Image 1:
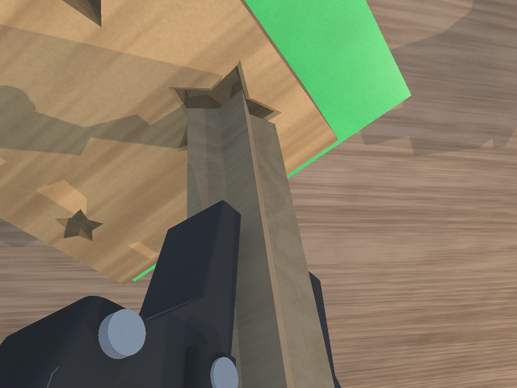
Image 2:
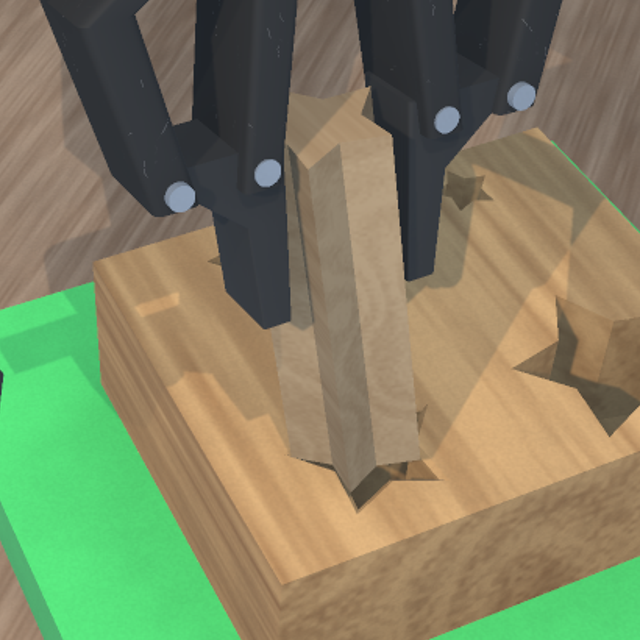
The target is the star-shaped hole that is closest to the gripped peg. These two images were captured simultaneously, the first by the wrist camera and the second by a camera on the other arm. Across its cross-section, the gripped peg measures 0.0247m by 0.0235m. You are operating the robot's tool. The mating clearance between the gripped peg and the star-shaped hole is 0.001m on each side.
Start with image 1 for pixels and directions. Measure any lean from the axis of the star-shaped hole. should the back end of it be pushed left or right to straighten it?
right

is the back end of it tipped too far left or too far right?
left

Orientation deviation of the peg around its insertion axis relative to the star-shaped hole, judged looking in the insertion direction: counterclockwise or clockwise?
counterclockwise

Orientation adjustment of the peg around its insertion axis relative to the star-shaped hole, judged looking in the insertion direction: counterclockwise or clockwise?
clockwise

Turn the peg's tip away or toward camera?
away

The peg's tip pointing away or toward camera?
toward

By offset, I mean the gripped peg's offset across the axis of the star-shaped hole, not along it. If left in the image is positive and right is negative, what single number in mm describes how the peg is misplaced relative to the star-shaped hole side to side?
-1 mm

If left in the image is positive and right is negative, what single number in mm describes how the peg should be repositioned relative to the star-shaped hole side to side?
+1 mm

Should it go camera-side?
Yes.
